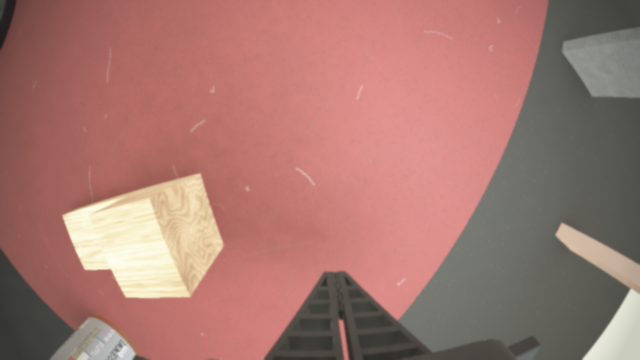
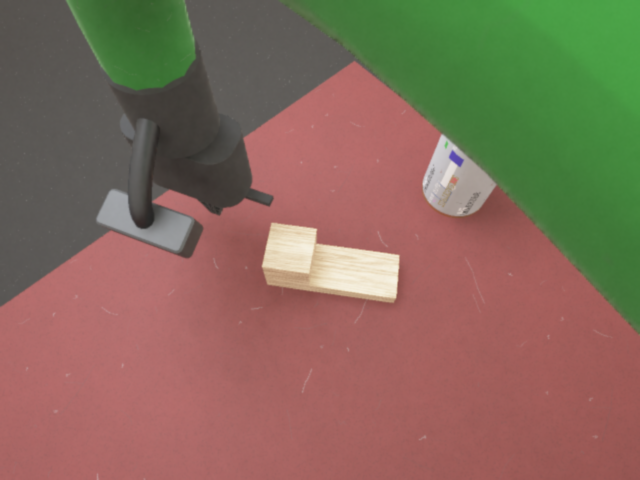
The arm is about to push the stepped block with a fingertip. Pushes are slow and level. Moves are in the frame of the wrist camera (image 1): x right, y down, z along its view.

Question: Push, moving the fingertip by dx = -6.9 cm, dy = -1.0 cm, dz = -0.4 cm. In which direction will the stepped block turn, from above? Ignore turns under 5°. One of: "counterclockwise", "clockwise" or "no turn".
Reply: no turn
